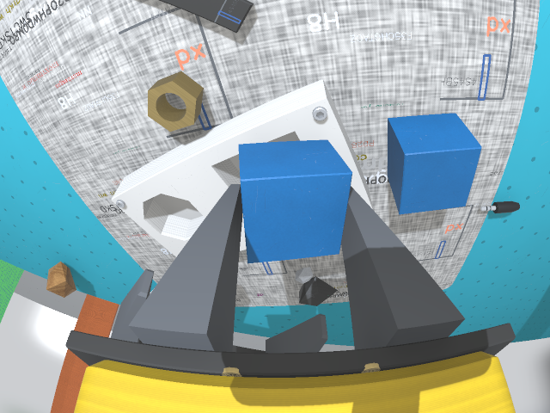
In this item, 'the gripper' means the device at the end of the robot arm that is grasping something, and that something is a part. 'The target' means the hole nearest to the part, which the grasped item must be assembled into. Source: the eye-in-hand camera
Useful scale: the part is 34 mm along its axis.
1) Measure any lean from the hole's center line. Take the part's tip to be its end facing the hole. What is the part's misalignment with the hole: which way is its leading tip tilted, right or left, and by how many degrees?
Left, 10 degrees
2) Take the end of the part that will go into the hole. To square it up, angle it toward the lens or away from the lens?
Toward the lens
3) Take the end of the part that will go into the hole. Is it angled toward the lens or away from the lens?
Away from the lens
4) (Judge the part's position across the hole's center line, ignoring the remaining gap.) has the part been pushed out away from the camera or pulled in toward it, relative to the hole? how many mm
pulled in toward the camera, 9.2 mm
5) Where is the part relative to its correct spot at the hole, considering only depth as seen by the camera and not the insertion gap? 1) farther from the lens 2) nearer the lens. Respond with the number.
2
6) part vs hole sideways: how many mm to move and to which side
5.1 mm, left
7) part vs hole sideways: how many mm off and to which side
5.1 mm, right
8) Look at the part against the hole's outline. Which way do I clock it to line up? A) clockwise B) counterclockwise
B
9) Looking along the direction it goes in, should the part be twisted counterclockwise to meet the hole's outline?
Yes.
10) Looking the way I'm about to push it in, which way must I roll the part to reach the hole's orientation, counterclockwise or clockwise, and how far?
Counterclockwise, 28°.
